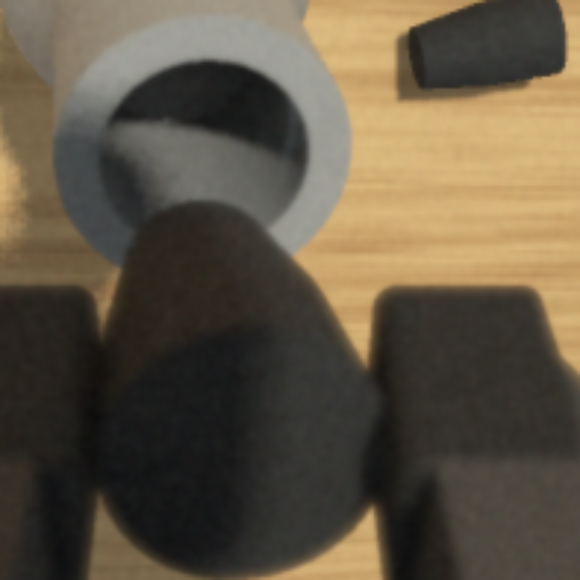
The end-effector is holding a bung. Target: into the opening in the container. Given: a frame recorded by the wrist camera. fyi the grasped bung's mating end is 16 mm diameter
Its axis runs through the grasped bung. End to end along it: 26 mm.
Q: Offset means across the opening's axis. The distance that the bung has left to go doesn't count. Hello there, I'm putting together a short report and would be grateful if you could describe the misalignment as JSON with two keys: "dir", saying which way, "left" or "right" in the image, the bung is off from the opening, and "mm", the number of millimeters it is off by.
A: {"dir": "left", "mm": 2.4}
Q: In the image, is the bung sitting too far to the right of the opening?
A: No
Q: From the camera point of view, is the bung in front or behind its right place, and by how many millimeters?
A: Behind, 7.3 mm
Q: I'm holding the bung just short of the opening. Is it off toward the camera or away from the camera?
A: It's off away from the camera.
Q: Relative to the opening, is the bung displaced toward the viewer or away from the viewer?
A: Away from the viewer
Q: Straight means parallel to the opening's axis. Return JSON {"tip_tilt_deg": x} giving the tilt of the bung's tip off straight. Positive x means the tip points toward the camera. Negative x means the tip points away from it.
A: {"tip_tilt_deg": -7}
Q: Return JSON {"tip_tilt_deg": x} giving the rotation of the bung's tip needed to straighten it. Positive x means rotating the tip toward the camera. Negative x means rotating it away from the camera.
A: {"tip_tilt_deg": 7}
